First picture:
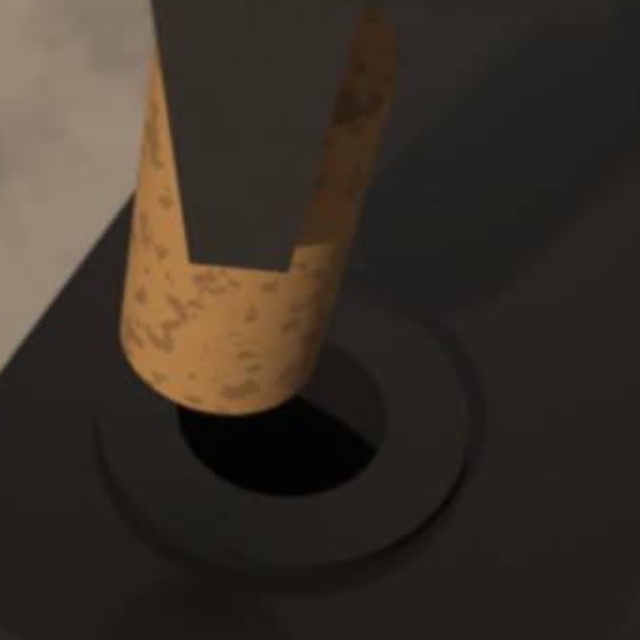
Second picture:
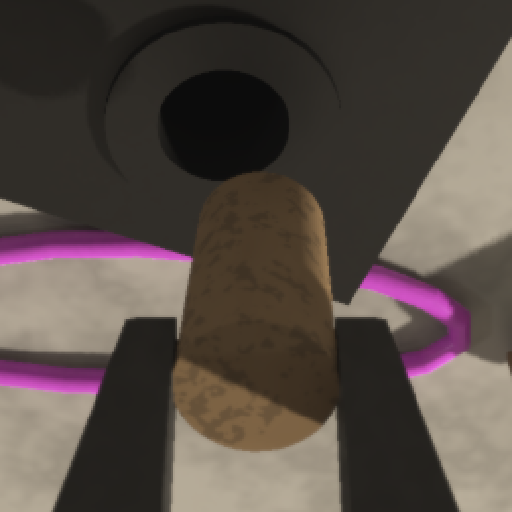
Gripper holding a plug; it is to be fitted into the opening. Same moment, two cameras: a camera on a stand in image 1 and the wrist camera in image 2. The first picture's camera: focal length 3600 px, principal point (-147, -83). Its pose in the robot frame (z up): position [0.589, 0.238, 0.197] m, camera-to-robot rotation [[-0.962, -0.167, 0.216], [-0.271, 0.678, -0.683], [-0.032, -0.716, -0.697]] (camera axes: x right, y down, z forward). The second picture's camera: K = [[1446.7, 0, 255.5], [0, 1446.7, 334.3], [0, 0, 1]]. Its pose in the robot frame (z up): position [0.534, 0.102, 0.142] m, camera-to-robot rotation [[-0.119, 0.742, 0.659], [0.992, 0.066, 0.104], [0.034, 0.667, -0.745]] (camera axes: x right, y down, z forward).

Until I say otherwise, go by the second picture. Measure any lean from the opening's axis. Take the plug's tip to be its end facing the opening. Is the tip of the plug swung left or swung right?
It's swung right.

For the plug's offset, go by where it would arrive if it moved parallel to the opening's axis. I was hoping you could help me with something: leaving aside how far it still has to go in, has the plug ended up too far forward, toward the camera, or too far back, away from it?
back

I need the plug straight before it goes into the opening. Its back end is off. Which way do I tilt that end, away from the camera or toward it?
Away from the camera.

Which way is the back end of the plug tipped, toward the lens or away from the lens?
Toward the lens

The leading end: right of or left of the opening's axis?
right
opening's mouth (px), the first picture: (281, 412)
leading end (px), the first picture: (219, 337)
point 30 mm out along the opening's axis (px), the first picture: (311, 45)
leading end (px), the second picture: (261, 226)
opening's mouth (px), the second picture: (223, 127)
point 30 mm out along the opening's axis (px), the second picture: (230, 356)
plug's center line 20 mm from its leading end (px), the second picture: (256, 371)
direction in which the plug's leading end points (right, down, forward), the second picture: [0.02, -0.60, 0.80]
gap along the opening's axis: 9.8 mm
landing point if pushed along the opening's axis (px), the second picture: (257, 160)
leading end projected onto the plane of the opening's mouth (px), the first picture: (212, 448)

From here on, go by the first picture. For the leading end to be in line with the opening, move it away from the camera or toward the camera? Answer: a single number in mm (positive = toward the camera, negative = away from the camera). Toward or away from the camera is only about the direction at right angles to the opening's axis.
-2.9

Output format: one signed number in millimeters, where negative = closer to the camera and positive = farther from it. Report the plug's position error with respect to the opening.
-2.9

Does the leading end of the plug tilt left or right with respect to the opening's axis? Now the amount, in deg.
left, 5 degrees

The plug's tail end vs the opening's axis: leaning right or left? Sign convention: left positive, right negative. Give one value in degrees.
-5

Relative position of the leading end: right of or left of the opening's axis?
left

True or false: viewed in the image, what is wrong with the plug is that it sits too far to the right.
False
